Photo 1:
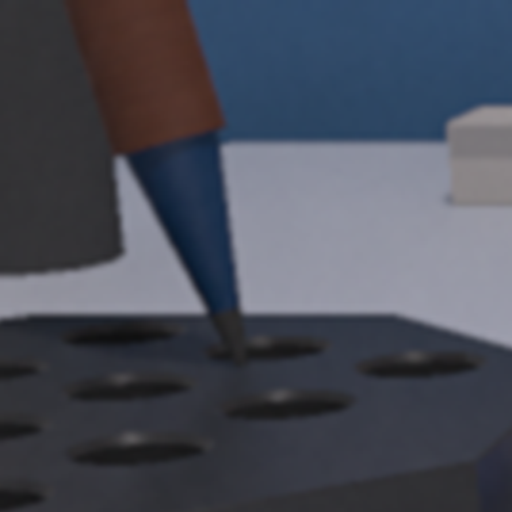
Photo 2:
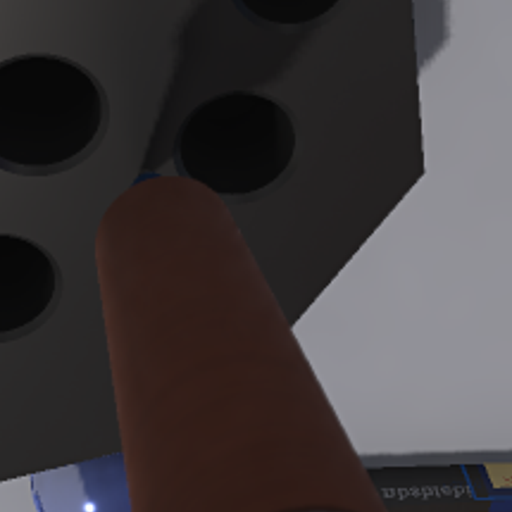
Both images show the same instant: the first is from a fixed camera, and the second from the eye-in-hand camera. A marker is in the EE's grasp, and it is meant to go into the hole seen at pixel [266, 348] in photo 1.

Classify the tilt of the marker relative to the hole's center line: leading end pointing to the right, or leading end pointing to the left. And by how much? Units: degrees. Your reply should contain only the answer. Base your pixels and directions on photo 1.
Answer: 12° right
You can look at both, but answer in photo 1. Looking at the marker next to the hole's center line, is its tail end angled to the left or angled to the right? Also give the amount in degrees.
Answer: 12° left
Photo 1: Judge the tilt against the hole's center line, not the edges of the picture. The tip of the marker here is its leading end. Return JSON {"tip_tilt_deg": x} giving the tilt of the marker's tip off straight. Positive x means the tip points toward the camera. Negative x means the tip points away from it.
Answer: {"tip_tilt_deg": 9}
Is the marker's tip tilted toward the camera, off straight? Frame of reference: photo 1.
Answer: Yes.
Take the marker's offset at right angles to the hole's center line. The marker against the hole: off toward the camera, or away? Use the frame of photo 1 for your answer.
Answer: toward the camera
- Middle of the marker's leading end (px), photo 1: [242, 365]
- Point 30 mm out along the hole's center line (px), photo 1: [248, 163]
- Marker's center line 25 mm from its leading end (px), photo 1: [193, 212]
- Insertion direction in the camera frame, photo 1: [0.03, 0.94, 0.35]
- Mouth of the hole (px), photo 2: [239, 148]
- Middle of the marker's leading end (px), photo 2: [144, 174]
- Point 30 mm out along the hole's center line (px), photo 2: [264, 248]
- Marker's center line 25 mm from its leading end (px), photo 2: [158, 218]
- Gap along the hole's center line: 0 mm
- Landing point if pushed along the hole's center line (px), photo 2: [144, 173]
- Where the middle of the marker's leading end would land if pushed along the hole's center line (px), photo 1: [242, 368]
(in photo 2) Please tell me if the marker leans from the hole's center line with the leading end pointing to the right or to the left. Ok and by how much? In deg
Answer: 4° left
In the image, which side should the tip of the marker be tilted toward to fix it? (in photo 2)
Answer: Right
